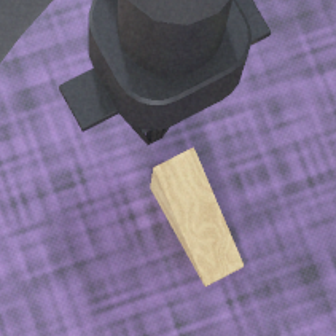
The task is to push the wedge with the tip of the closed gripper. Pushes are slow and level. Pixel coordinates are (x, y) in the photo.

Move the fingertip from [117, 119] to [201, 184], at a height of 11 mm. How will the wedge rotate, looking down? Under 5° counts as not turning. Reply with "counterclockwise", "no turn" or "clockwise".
clockwise
